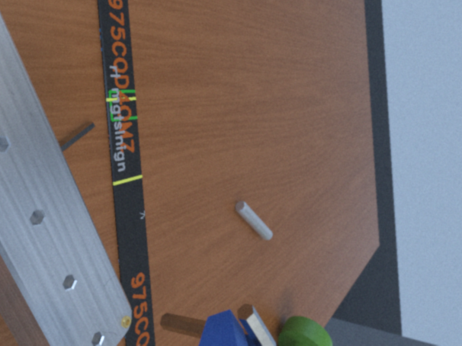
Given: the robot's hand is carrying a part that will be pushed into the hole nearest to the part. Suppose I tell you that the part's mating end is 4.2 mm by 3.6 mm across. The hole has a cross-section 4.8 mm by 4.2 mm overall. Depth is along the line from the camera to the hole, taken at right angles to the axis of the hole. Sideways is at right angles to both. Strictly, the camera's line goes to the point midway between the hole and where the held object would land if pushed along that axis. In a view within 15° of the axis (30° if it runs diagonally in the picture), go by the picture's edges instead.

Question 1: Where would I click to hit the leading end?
(164, 320)
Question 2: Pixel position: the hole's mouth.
(69, 282)
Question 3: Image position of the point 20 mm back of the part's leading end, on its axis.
(224, 334)
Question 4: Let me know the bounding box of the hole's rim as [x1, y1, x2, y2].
[63, 275, 75, 289]
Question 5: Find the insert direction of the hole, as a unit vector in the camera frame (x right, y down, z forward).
[-0.79, 0.04, 0.61]
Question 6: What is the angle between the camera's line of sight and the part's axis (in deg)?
48
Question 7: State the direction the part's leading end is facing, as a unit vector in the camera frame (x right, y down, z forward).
[-0.76, 0.16, 0.63]
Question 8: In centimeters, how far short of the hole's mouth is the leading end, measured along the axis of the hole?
3.98 cm
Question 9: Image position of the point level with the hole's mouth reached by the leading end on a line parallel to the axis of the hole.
(73, 288)
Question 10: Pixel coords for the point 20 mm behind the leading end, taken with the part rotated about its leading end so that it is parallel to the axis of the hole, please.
(227, 343)
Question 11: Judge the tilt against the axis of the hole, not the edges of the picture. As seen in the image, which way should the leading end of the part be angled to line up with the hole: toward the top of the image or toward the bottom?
top
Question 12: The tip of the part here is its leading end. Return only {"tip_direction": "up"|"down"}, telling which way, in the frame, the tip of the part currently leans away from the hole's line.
{"tip_direction": "down"}
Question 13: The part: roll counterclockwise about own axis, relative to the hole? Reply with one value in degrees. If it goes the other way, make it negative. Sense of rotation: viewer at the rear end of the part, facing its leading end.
8
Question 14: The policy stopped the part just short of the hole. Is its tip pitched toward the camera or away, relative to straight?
Its tip is pitched away from the camera.
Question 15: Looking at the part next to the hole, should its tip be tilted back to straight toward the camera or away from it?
Its tip should be tilted back toward the camera.
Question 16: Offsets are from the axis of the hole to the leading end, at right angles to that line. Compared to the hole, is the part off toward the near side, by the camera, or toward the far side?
Toward the far side, 2.7 mm.
